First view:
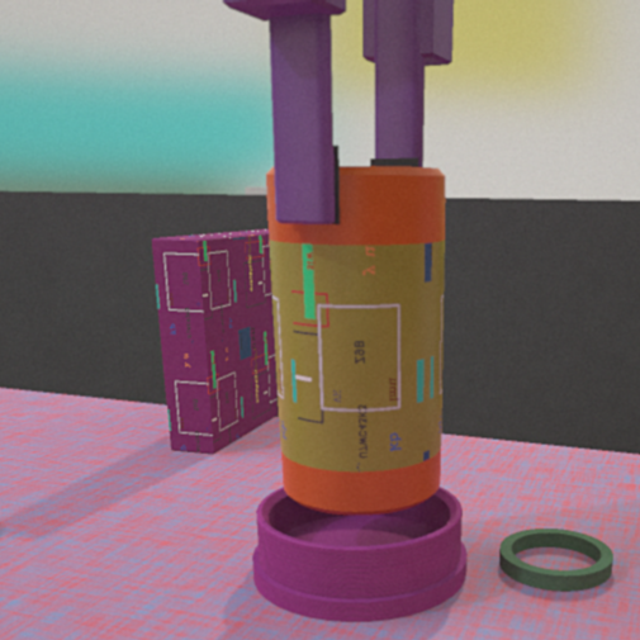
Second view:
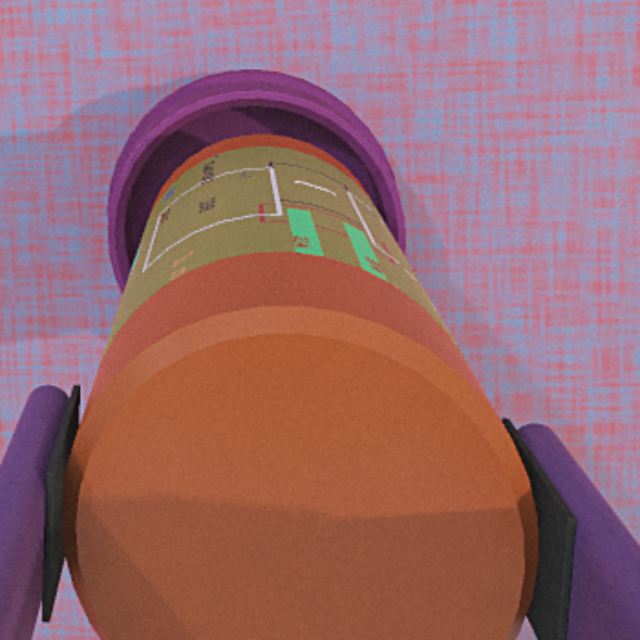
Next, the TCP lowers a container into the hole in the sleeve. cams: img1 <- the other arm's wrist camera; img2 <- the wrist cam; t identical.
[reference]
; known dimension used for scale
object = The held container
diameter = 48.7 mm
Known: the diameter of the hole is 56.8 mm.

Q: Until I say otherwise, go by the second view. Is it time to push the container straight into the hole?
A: Yes. It's lined up and straight, so push it straight in.
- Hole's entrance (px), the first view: (360, 505)
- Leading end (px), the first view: (362, 487)
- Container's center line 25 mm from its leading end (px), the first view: (360, 409)
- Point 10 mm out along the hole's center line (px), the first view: (359, 475)
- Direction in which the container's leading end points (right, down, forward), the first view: [-0.01, 0.94, 0.34]
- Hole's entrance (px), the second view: (254, 237)
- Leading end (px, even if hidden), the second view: (262, 247)
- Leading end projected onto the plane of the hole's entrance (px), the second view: (260, 238)
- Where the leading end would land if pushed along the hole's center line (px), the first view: (362, 504)

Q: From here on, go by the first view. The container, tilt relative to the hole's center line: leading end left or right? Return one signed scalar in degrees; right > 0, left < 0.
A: 0
